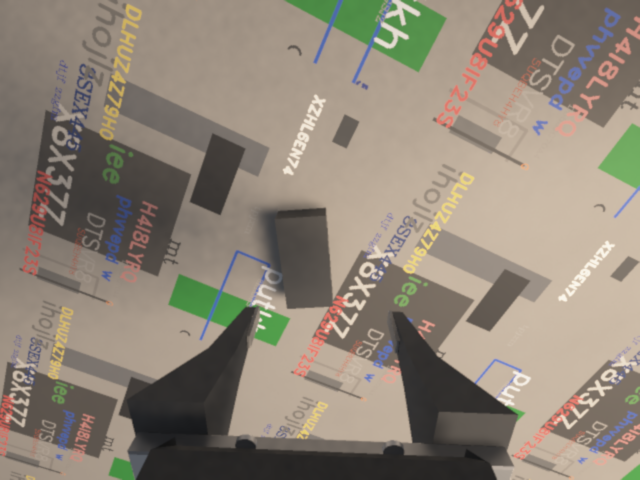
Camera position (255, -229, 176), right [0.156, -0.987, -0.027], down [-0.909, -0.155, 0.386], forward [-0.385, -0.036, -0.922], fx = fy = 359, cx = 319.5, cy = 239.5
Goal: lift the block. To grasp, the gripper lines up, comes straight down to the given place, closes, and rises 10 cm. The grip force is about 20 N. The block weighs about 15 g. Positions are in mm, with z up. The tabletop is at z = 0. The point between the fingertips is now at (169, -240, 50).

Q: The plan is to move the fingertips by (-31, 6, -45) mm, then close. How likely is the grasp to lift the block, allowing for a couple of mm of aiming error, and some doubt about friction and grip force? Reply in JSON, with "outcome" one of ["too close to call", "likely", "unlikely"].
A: {"outcome": "unlikely"}
